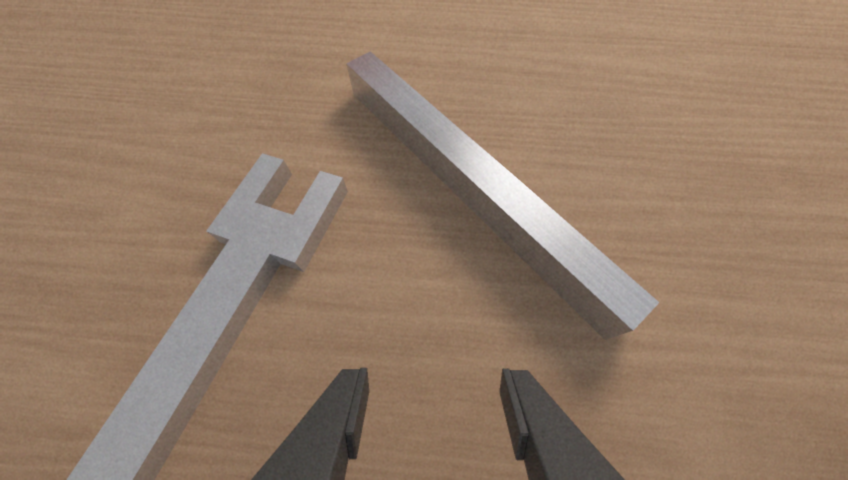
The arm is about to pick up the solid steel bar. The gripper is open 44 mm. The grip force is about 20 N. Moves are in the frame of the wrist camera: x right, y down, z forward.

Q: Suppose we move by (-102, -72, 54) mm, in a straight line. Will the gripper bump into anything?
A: No.

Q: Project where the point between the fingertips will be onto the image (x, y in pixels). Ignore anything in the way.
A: (225, 189)

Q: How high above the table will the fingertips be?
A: 29 mm

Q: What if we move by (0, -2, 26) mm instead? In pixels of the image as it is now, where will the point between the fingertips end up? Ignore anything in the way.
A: (432, 348)

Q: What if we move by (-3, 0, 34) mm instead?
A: (424, 346)

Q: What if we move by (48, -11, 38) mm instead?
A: (539, 320)

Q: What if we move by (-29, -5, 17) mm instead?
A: (356, 348)

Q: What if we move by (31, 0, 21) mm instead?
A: (510, 357)

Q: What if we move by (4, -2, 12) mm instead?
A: (443, 359)

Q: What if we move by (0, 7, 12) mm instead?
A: (433, 384)

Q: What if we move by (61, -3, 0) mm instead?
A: (616, 369)
